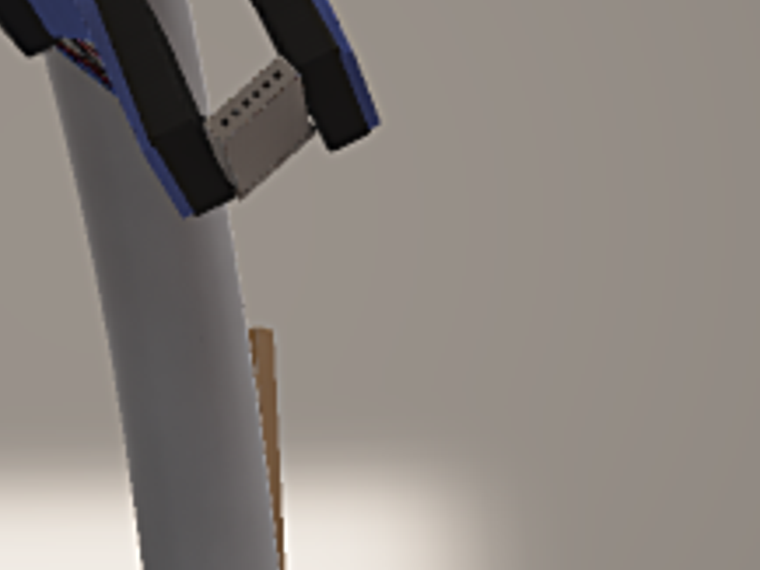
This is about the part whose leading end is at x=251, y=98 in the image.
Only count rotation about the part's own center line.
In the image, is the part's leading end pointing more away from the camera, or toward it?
Toward

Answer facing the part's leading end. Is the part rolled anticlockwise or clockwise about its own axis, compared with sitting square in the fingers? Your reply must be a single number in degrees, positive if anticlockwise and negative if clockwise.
19
